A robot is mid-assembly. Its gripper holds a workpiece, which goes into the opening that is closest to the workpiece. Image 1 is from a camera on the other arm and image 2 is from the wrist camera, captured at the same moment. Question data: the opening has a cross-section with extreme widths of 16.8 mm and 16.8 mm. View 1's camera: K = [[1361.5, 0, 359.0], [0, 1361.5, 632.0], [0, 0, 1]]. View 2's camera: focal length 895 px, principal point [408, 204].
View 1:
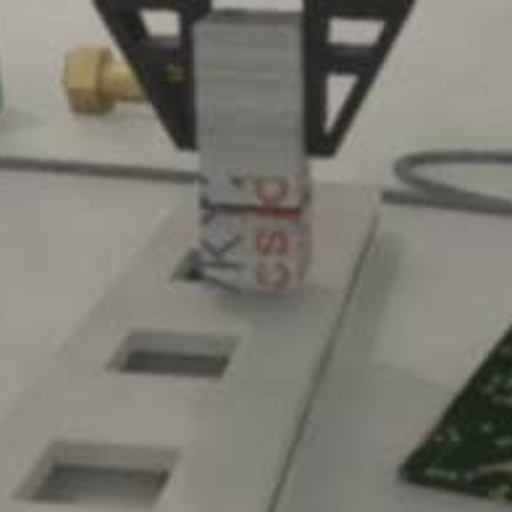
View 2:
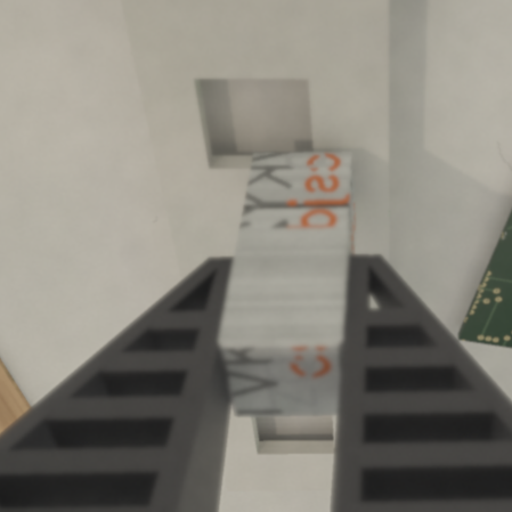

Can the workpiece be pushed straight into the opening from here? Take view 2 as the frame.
Not yet. Move the workpiece 9.0 mm left and 9.1 mm toward the camera. Then push it straight in.
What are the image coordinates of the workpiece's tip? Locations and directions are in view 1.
[258, 278]
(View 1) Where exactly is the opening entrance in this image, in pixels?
[227, 267]
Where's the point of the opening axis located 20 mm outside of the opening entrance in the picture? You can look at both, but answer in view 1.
[224, 144]
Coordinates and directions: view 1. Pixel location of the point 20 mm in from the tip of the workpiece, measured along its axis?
[256, 149]
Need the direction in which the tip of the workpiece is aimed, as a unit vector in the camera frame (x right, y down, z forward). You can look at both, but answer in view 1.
[-0.03, 0.84, 0.54]
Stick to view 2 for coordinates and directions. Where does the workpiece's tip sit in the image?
[306, 187]
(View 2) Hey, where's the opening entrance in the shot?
[256, 125]
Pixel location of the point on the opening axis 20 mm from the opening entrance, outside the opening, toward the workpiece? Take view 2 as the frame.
[240, 211]
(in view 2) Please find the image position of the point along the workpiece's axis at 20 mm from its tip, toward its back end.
[297, 277]
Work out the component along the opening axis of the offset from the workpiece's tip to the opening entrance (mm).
2.1
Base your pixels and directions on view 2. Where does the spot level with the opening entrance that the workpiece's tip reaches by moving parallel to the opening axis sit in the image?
[307, 179]
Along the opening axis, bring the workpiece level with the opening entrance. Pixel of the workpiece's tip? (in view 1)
[258, 290]
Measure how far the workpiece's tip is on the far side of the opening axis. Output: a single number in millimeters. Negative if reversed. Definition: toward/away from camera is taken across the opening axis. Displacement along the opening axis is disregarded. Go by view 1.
-11.8
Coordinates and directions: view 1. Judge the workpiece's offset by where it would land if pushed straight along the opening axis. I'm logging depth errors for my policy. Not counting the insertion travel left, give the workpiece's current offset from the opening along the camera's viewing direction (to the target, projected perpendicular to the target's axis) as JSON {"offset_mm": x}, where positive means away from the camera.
{"offset_mm": -11.8}
